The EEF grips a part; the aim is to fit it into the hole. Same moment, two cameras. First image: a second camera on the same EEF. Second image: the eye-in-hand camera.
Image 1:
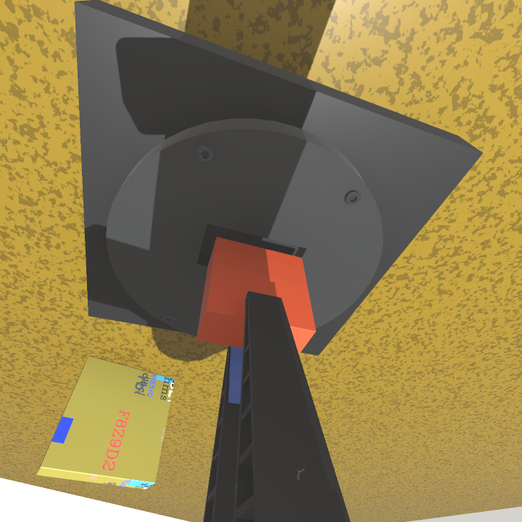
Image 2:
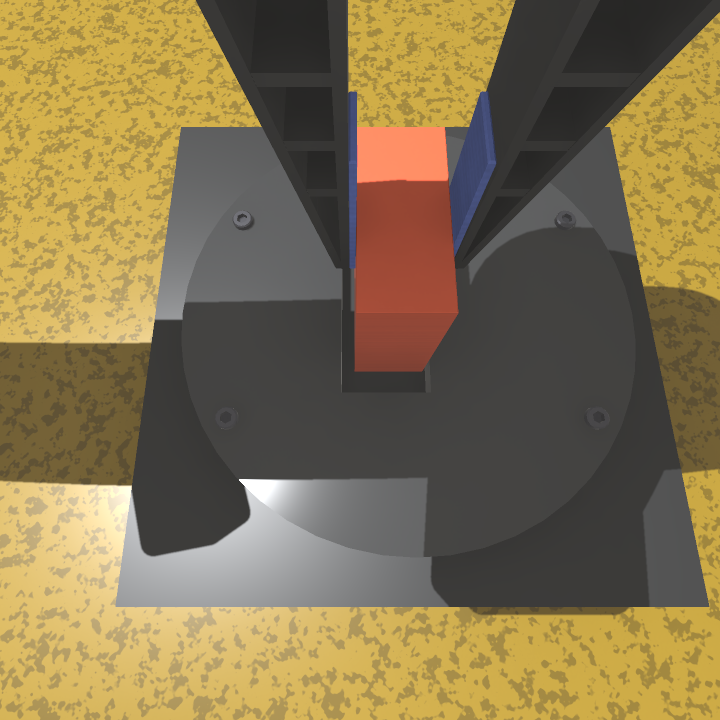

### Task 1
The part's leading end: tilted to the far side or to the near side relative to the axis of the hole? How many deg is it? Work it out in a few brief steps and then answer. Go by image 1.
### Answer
If it were straight, the part would be seen about 41° from end-on
It's seen about 41° from end-on
Its rear end leans 41 - 41 = 0°
Final answer: 0 deg

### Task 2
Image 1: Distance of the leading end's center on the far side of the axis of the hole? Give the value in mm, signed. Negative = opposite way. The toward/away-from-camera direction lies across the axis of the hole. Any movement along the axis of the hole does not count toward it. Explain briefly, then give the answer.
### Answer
Image 1: leading end at (254, 261), hole at (250, 256)
Image 2: leading end at (386, 302), hole at (384, 312)
Let g be the gap along the axis, d the offset away from image 1's camera, and s the offset to the right in image 1
s ≈ 1.9 mm
In image 1 it looks 2.9 mm out along the axis: 0.64 g + 0.76 d - 0.01 s = 2.9
In image 2 it looks 0.2 mm across the axis (right is positive): 0.87 d - 0.49 s = 0.2
Solving: g = 3.0 mm, d = 1.3 mm
Final answer: +1.3

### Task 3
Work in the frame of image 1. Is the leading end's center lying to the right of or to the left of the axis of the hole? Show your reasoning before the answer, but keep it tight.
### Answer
Leading end at (254, 261), hole at (250, 256)
Gap along the axis ≈ 3.0 mm
Pushed straight in, it lands at (254, 258)
Its miss has a component of 3.6 px right
Scale that way ≈ 1.89 px/mm
Offset = 3.6 / 1.89 = 1.9 mm
Final answer: right
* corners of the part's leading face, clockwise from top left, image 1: (216, 236), (302, 257), (287, 284), (207, 266)
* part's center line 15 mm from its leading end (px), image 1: (254, 282)
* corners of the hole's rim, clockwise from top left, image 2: (342, 240), (423, 240), (431, 392), (340, 392)
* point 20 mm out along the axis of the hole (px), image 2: (389, 284)
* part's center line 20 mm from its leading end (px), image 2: (392, 272)
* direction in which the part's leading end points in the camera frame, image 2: [0.00, 0.27, 0.96]
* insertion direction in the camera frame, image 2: [0.00, 0.28, 0.96]
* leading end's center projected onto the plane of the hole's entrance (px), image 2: (385, 306)
